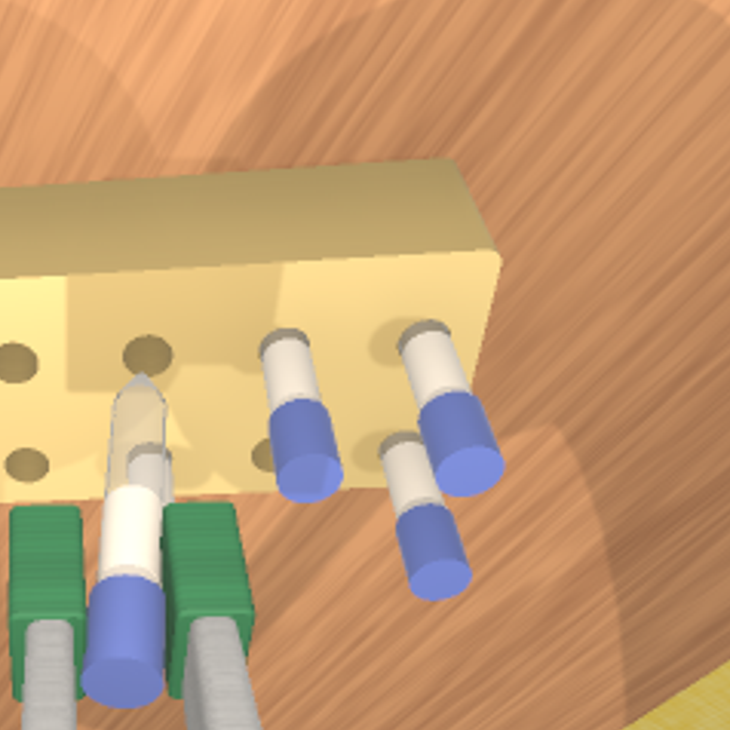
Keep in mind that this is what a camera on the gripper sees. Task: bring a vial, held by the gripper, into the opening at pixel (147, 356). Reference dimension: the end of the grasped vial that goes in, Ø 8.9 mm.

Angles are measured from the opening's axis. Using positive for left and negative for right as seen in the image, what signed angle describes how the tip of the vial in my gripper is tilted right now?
-4°
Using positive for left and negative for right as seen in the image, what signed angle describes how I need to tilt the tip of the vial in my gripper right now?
4°
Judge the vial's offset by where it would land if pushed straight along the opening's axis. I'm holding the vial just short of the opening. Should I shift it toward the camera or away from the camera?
I should shift it away from the camera.
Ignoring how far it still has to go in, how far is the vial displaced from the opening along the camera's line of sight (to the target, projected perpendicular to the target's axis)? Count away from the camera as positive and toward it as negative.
-9.9 mm
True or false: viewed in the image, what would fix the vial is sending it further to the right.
True
